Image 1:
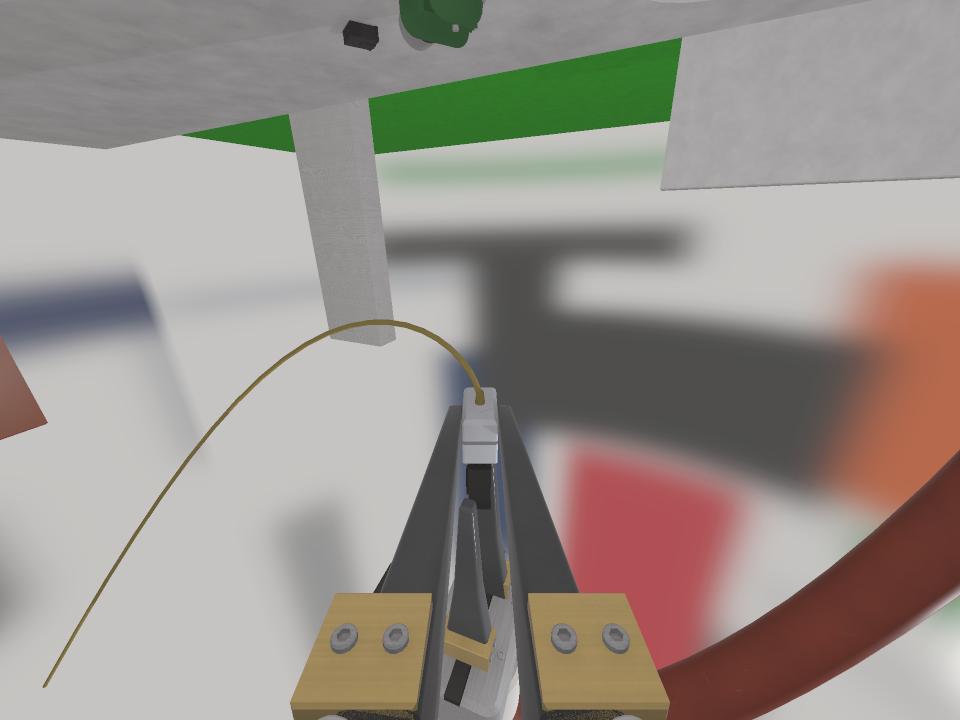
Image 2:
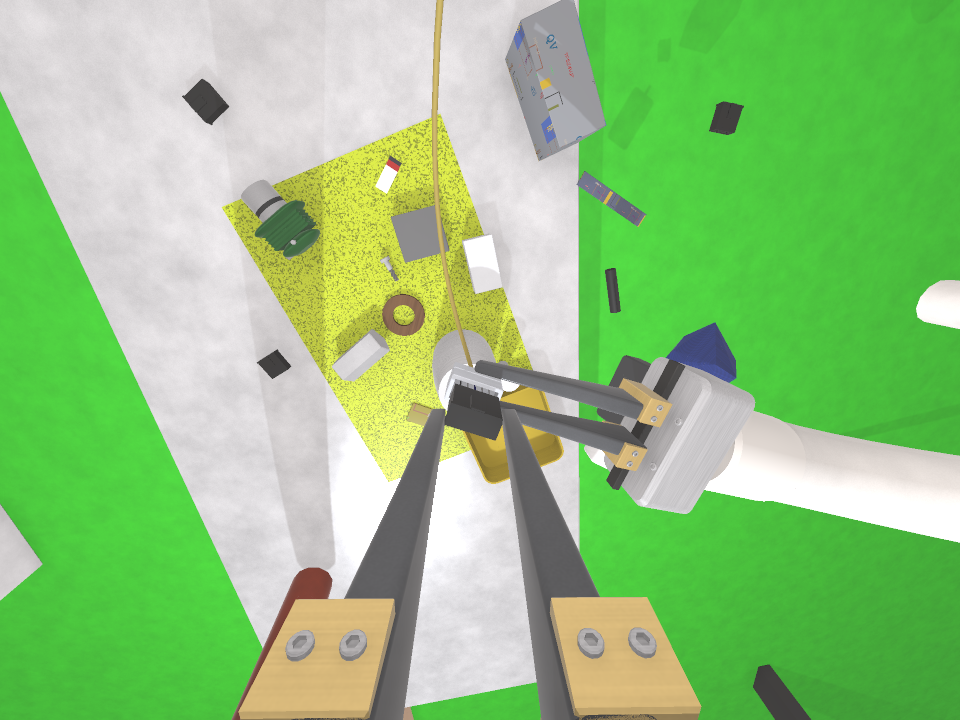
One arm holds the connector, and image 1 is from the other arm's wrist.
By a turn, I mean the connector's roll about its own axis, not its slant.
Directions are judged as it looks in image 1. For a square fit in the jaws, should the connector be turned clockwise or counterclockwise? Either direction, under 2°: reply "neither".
clockwise

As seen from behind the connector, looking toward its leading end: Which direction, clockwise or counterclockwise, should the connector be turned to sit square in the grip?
counterclockwise

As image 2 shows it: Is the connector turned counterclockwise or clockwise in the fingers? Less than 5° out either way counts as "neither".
clockwise
